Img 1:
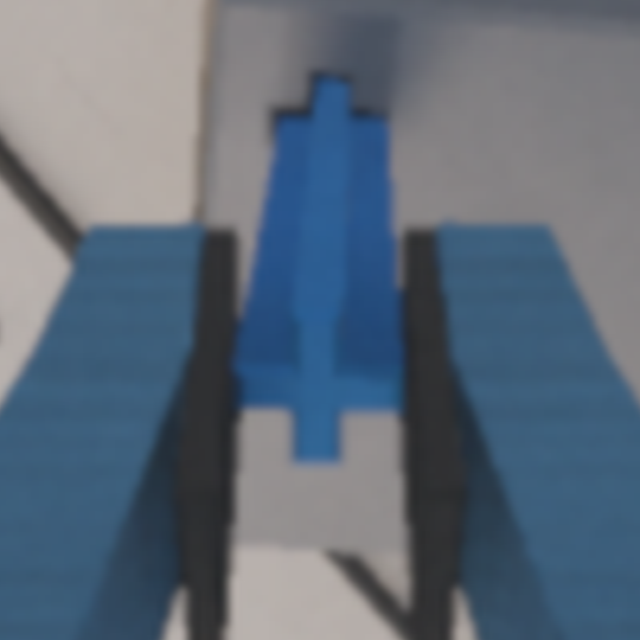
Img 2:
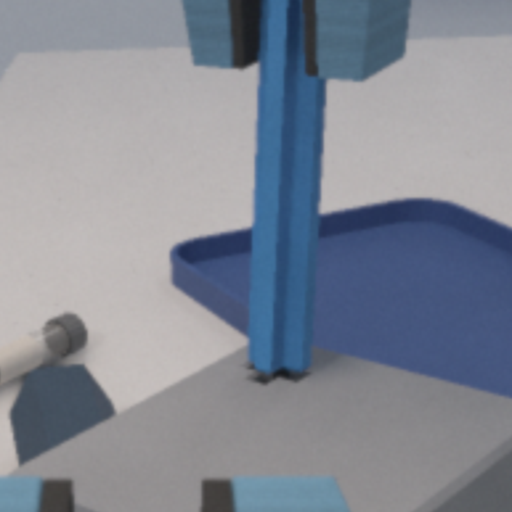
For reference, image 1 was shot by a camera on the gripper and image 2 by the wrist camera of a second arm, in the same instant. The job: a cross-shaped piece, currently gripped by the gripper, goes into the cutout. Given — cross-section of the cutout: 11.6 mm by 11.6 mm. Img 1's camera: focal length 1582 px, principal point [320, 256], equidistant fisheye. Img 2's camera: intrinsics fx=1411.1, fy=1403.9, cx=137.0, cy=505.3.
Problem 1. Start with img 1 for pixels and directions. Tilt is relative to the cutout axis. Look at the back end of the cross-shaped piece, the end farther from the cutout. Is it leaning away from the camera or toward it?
Toward it
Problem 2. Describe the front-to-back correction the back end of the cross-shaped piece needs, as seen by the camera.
Leaning away from the camera
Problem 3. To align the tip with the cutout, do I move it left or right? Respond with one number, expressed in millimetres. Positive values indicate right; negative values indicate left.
-0.7
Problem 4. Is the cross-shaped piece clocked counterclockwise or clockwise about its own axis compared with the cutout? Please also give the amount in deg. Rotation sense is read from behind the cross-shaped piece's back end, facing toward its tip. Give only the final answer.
4.4 degrees counterclockwise
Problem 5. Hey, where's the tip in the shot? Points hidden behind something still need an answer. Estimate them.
[333, 132]
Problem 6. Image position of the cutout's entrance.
[326, 129]
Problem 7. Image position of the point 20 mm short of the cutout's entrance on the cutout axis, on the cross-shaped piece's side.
[328, 212]
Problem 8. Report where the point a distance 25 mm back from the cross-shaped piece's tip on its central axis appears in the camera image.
[329, 207]
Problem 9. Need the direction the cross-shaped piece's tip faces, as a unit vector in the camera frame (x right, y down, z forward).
[0.03, -0.34, 0.94]
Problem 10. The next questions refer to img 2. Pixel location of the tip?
[278, 366]
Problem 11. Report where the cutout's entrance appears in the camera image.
[275, 369]
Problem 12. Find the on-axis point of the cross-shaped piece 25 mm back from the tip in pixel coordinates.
[285, 229]
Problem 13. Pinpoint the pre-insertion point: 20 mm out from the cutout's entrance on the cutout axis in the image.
[275, 265]
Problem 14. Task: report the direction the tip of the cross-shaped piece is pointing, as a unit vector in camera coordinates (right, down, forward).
[-0.01, 0.93, 0.37]
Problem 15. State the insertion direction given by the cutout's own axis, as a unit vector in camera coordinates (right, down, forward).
[0.05, 0.87, 0.49]
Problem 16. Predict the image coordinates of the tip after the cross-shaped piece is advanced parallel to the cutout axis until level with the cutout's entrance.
[278, 370]
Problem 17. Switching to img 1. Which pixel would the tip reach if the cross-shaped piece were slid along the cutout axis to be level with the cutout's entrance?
[333, 129]
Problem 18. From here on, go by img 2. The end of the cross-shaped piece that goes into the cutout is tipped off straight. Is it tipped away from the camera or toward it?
toward
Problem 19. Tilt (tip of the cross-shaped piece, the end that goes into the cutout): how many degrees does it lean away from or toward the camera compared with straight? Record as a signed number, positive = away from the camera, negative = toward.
-7.5°
